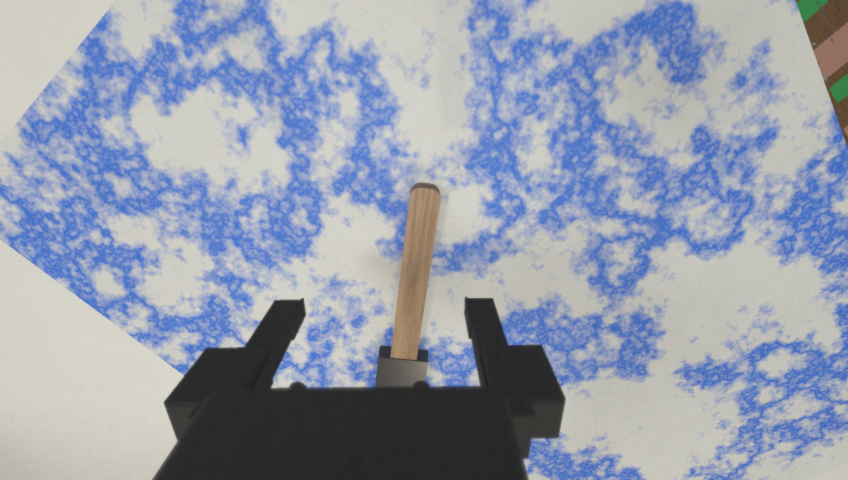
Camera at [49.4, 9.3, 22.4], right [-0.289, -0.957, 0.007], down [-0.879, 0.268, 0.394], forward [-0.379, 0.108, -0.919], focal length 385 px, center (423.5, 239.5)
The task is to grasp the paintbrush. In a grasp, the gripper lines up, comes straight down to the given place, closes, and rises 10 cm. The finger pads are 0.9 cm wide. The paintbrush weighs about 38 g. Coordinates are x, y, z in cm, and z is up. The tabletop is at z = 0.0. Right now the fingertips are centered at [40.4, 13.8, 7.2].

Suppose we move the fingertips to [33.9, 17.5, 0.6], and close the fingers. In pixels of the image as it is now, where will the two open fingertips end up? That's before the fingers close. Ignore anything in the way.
[319, 343] and [426, 342]

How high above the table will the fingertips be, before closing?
0.6 cm

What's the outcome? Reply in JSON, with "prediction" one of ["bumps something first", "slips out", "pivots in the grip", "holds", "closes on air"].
{"prediction": "holds"}
